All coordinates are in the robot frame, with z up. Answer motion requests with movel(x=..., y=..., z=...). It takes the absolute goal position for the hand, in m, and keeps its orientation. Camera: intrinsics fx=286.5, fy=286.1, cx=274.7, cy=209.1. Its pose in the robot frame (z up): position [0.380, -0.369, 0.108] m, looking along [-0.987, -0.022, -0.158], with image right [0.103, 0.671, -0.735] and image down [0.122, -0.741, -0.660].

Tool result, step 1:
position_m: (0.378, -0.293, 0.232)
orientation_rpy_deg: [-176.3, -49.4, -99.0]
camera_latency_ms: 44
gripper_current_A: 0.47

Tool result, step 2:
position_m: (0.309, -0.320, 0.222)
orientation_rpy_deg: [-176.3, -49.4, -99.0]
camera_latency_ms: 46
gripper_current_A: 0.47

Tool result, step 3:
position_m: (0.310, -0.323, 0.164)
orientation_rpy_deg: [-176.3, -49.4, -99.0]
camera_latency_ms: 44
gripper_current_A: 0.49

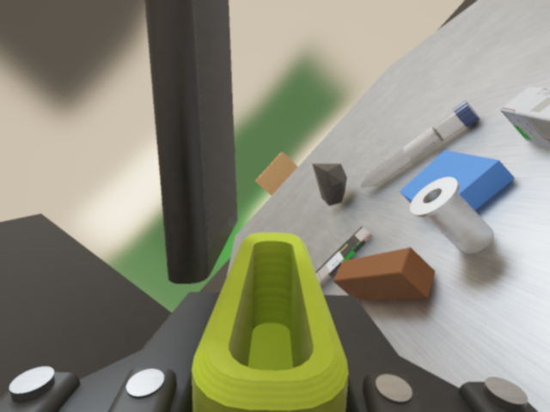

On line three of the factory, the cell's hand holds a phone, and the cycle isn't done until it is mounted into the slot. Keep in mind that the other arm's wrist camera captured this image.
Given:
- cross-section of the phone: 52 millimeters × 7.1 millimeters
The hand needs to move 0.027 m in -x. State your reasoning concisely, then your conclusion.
Now at (0.310, -0.323, 0.164)
Move by (-0.027, 0.000, 0.000)
x: 0.310 - 0.027 = 0.283
y: -0.323 + 0.000 = -0.323
z: 0.164 + 0.000 = 0.164
=> movel(x=0.283, y=-0.323, z=0.164)
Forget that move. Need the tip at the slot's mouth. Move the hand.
movel(x=0.322, y=-0.318, z=0.150)
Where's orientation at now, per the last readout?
[-176.3, -49.4, -99.0]
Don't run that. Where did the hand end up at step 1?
(0.378, -0.293, 0.232)
